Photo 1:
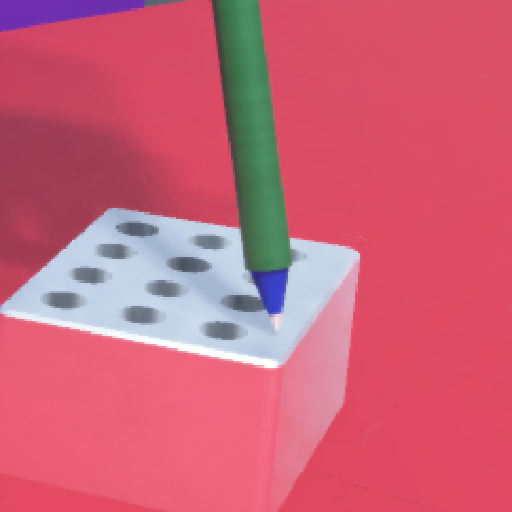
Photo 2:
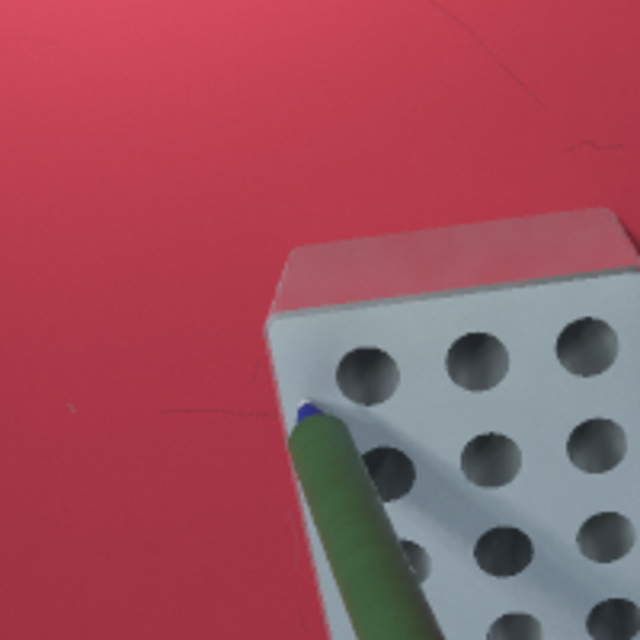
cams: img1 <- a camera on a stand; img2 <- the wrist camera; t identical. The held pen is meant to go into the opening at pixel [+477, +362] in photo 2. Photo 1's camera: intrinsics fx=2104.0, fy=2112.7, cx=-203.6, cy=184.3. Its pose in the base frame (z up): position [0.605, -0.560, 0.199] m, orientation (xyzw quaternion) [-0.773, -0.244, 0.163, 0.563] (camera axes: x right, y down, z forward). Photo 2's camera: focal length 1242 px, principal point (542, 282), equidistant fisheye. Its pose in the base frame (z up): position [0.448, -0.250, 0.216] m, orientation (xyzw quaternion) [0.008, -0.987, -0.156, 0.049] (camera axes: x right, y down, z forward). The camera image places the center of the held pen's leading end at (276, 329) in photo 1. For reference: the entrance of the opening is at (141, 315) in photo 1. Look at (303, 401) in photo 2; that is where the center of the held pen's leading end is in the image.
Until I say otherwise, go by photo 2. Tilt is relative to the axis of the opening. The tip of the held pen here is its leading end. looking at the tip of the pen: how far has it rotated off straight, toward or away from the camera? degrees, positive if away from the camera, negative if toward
-4.0°
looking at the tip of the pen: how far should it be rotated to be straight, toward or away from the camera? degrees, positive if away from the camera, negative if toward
+4.0°
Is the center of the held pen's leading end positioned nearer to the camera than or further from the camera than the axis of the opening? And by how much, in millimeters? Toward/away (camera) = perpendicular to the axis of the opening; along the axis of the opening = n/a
8 mm further
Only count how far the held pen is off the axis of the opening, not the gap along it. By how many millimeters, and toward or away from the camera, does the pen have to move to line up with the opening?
8 mm toward the camera.
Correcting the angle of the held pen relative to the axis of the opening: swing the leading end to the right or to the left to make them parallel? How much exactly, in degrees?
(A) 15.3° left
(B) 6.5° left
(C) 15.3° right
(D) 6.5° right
C
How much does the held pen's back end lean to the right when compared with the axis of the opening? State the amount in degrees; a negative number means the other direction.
15.3
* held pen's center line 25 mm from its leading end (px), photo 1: (261, 208)
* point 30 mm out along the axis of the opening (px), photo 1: (152, 177)
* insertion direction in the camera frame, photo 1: [-0.02, 0.95, 0.31]
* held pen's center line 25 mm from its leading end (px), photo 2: (336, 484)
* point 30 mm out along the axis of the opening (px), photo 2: (488, 445)
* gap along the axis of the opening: 2 mm
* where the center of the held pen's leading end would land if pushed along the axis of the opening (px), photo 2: (304, 397)
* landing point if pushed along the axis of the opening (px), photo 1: (276, 336)
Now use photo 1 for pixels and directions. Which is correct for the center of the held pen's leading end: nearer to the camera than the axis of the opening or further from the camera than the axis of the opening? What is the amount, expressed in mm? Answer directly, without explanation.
5 mm nearer
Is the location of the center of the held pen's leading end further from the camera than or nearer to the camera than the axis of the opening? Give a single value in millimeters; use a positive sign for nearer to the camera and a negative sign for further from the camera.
5
